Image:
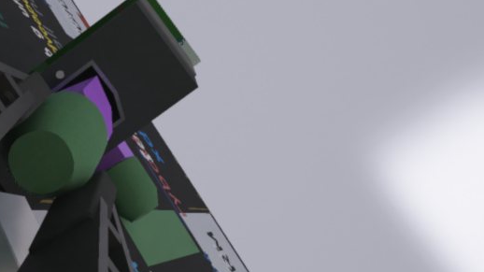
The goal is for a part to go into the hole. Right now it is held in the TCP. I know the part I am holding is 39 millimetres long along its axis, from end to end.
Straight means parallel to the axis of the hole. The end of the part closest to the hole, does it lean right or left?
It leans right.
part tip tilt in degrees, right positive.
3
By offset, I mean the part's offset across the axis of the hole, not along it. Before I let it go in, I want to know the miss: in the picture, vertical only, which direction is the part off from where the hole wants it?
Down
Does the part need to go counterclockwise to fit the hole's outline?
Yes
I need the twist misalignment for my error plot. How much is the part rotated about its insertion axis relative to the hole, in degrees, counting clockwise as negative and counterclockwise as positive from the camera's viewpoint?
-13°
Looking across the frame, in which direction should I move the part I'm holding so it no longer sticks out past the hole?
To the right.
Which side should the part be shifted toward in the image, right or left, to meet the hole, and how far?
Right, 0.8 mm
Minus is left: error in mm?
-0.8 mm
